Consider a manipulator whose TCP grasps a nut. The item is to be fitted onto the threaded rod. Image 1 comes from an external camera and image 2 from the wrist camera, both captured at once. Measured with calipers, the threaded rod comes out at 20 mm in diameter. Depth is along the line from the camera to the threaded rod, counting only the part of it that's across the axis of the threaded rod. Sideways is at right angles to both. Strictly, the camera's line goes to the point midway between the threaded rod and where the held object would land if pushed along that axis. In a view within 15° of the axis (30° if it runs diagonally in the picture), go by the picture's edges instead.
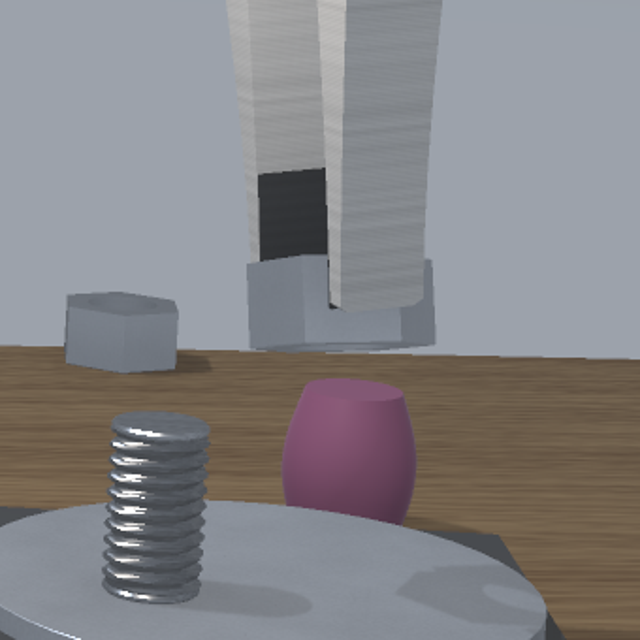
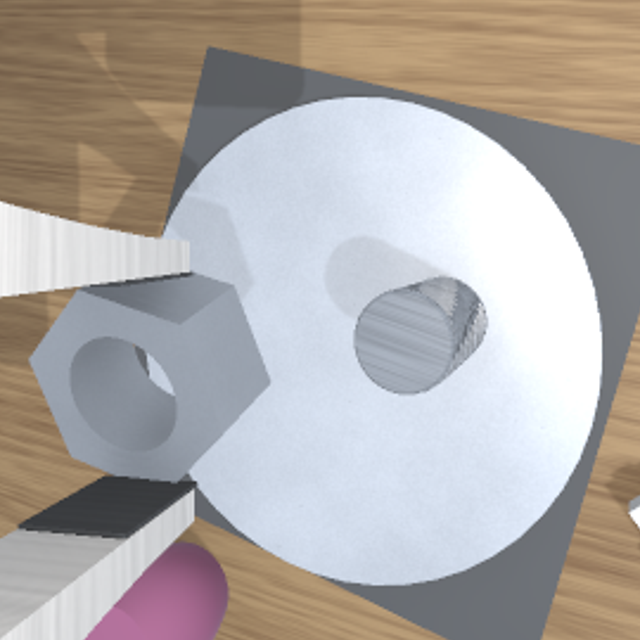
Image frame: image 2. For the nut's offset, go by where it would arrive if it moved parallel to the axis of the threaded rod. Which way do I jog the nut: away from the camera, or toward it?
toward

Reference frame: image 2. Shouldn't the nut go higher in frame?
No

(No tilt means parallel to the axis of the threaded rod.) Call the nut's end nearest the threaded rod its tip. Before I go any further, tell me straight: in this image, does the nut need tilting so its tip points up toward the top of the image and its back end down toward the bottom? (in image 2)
No

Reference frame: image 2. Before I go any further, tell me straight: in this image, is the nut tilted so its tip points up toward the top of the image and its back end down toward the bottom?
Yes

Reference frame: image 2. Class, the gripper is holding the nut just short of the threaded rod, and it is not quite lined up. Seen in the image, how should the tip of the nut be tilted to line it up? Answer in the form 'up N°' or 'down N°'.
down 15.0°
